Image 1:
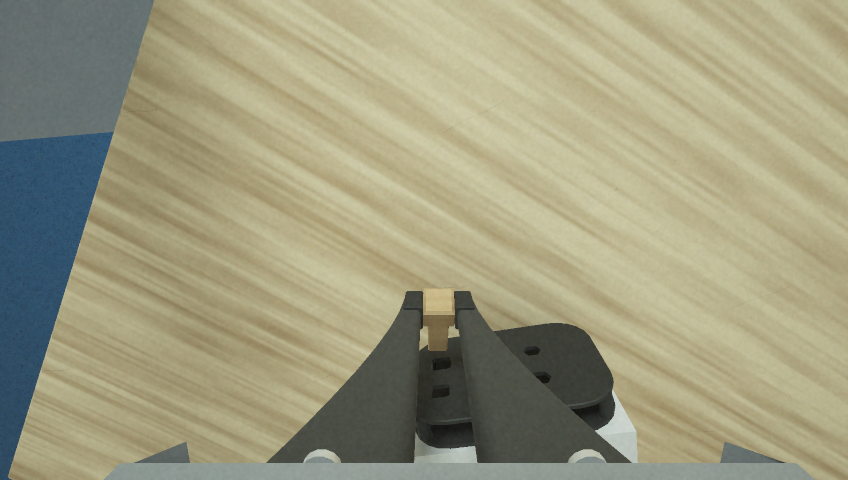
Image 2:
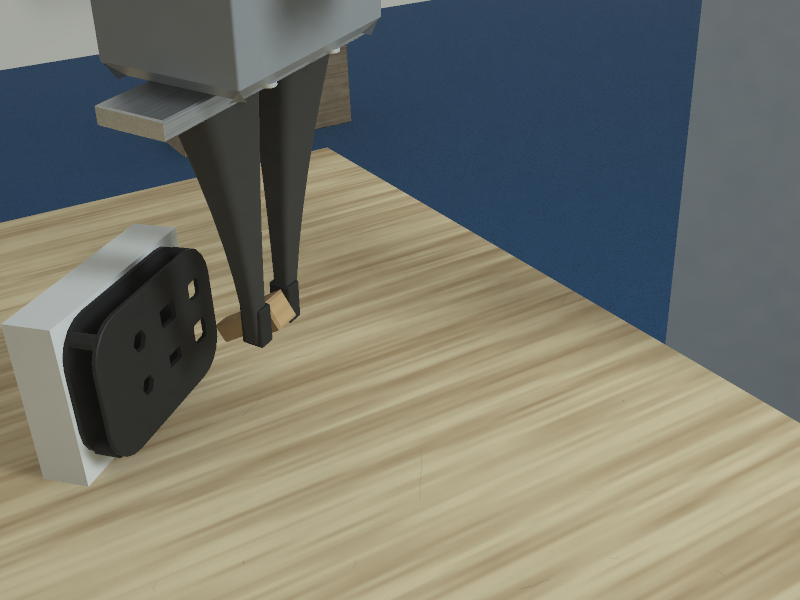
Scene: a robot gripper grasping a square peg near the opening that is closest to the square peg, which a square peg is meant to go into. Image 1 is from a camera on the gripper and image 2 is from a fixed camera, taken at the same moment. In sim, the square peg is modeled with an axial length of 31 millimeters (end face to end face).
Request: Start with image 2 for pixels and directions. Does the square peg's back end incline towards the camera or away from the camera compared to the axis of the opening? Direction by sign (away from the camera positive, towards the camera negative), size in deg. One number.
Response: -27

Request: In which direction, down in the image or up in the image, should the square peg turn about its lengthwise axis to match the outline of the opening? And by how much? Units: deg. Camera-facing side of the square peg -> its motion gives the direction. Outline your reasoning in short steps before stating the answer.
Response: Across its tip, its midline runs from [221, 320] to [232, 337]
Matched to the opening, that would run from [221, 320] to [232, 337]
So it's rolled about 0°
=> 0°

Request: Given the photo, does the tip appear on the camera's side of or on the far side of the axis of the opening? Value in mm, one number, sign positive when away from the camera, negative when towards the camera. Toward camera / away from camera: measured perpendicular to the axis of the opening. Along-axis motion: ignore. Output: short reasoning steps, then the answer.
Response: Image 2: tip at [227, 329], opening at [200, 330]
Image 1: tip at [437, 342], opening at [441, 363]
Let g be the gap along the axis, d the offset away from image 2's camera, and s the offset downward in image 2
s ≈ -1.8 mm
In image 2 it looks 9.7 mm out along the axis: 0.89 g + 0.46 d = 9.7
In image 1 it looks 0.4 mm across the axis (right is positive): -0.75 d + 0.66 s = 0.4
Solving: g = 12.0 mm, d = -2.1 mm
=> -2.1
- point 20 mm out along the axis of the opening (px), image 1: [431, 322]
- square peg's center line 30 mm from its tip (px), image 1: [438, 300]
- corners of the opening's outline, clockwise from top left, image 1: [431, 359], [450, 356], [450, 368], [431, 370]
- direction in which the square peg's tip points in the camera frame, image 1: [0.00, 0.66, 0.75]
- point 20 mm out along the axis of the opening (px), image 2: [248, 336]
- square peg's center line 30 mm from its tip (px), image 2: [280, 309]
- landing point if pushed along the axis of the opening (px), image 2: [198, 325]
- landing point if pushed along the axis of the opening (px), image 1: [443, 367]
